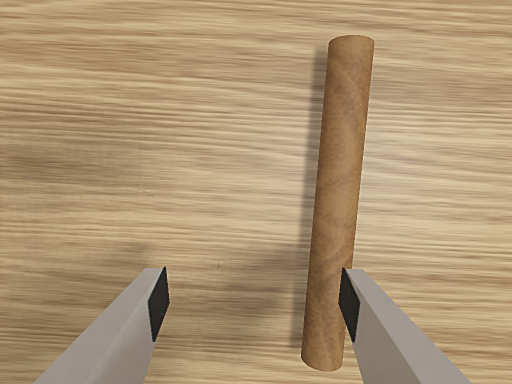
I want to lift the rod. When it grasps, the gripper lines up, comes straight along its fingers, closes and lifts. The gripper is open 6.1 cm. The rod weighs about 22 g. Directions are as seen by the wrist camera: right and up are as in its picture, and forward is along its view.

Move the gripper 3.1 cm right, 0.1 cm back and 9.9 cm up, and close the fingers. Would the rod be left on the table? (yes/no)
yes

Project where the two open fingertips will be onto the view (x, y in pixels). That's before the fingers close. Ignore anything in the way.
(256, 5) and (429, 6)

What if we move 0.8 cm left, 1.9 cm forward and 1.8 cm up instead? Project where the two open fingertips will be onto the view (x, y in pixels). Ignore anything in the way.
(161, 227) and (310, 228)

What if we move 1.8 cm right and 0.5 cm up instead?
(219, 270) and (390, 271)

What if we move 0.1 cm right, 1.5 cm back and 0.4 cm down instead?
(157, 310) and (356, 311)

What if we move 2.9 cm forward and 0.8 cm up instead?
(185, 248) and (323, 248)

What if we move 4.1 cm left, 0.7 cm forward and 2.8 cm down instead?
(62, 353) and (225, 354)

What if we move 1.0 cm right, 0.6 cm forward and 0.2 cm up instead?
(199, 274) and (363, 275)
